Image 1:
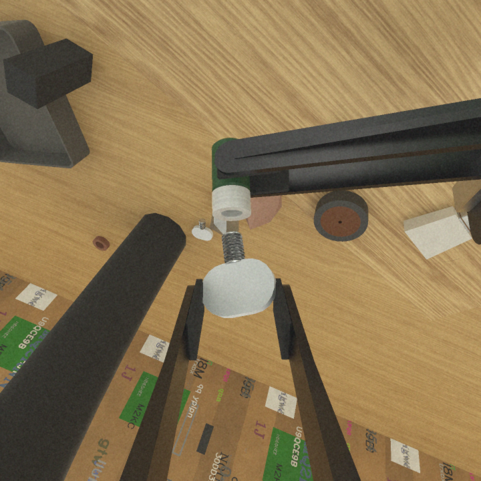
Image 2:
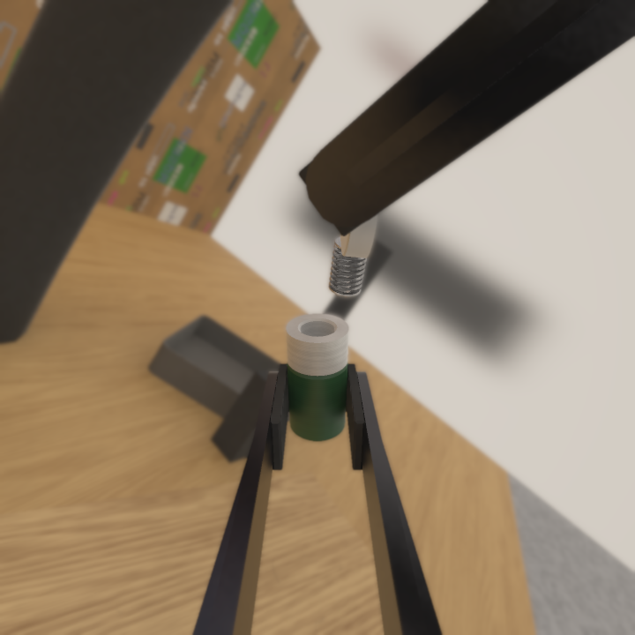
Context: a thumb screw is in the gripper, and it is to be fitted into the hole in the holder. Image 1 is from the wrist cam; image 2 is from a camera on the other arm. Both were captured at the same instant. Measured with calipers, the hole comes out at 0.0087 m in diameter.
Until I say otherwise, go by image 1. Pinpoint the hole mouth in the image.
[231, 214]
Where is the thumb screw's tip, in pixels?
[231, 235]
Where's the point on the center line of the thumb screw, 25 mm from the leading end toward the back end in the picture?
[240, 301]
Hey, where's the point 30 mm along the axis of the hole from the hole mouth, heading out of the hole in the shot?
[234, 288]
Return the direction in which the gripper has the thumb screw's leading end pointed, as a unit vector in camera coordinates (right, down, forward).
[-0.13, -0.91, 0.40]
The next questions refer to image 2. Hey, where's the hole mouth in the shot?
[317, 327]
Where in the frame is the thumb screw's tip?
[344, 289]
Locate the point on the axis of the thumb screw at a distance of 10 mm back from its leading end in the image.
[350, 249]
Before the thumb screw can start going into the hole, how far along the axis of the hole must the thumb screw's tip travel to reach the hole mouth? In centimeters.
1.09 cm
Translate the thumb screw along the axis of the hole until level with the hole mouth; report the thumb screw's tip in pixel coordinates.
[343, 330]
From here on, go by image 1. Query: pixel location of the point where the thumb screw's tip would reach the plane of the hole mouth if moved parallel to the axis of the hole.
[230, 208]
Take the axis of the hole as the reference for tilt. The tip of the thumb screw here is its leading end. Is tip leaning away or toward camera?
away
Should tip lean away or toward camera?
toward
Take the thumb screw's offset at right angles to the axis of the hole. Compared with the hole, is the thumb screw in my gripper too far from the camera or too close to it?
It's too close to the camera.
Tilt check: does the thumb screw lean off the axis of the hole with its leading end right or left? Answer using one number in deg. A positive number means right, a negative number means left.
-5
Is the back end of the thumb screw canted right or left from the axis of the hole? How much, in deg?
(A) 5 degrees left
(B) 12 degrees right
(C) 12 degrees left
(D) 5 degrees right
D
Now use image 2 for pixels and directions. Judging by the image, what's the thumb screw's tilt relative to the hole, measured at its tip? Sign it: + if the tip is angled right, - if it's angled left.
-6°
